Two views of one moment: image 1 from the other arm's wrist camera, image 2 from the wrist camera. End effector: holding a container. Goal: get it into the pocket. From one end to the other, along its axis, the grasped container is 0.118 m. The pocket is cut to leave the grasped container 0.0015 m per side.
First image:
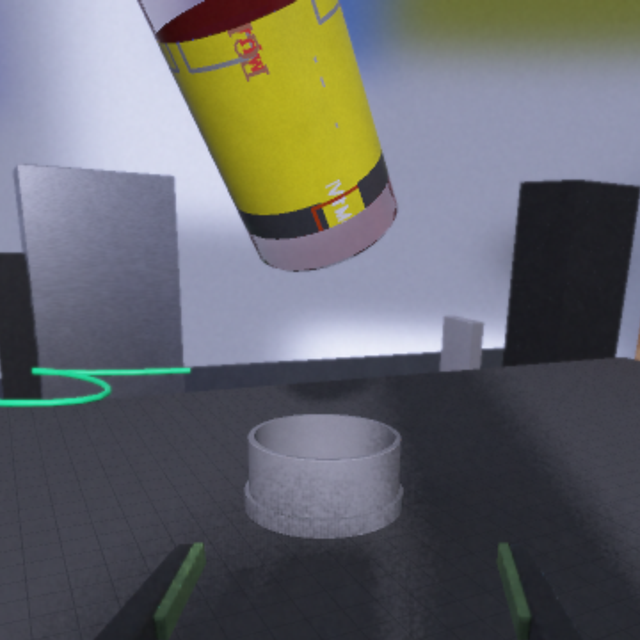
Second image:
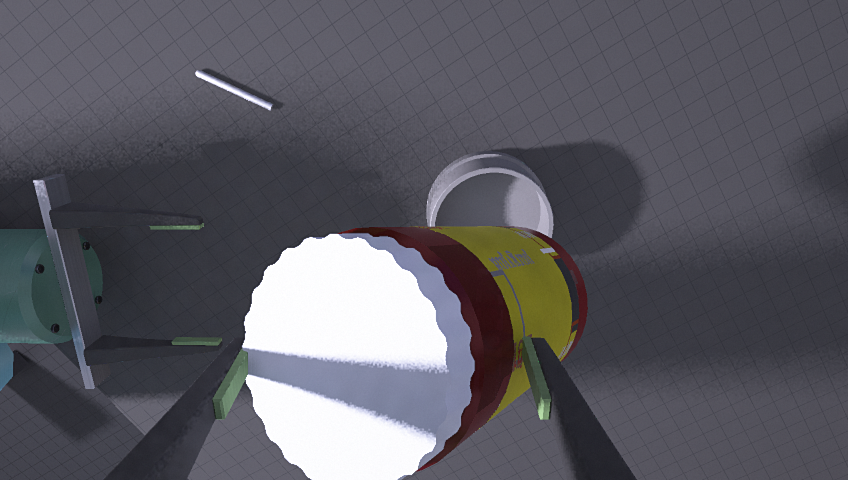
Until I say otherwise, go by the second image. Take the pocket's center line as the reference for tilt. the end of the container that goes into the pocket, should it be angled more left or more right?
left
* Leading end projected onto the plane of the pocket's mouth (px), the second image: (489, 227)
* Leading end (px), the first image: (328, 230)
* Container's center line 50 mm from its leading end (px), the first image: (282, 110)
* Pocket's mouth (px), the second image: (491, 228)
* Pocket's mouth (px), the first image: (325, 434)
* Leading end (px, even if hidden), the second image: (513, 300)
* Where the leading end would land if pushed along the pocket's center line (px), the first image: (324, 435)
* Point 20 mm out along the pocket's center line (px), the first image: (326, 392)
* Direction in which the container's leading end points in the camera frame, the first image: [0.27, 0.67, 0.70]

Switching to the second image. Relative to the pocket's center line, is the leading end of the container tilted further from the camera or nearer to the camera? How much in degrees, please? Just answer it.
Further, 27°

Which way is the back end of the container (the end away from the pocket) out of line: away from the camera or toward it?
Toward it
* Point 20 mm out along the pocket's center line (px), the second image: (495, 240)
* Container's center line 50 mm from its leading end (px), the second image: (462, 318)
